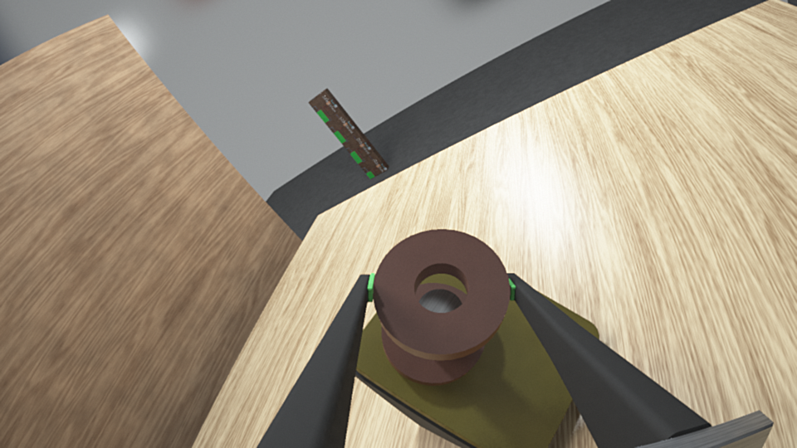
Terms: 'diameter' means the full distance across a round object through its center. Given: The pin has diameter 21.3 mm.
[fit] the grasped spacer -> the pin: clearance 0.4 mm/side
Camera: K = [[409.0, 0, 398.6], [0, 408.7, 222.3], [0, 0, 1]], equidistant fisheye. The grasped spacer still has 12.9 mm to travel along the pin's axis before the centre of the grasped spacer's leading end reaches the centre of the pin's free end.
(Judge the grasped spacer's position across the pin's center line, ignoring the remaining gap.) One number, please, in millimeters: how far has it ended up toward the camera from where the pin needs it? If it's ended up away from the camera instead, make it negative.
-2 mm
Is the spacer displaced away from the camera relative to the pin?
Yes
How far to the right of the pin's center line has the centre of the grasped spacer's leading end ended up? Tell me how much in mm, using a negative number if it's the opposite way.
-1
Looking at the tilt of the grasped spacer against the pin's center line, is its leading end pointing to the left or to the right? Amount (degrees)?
5.6° right
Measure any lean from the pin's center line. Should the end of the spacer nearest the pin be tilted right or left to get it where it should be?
left
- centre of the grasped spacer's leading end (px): (441, 296)
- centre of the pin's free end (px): (440, 310)
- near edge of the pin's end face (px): (434, 332)
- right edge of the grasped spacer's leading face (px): (505, 310)
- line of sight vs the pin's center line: 19.6°
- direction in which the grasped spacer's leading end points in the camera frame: [0.09, 0.55, 0.83]
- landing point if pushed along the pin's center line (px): (438, 306)
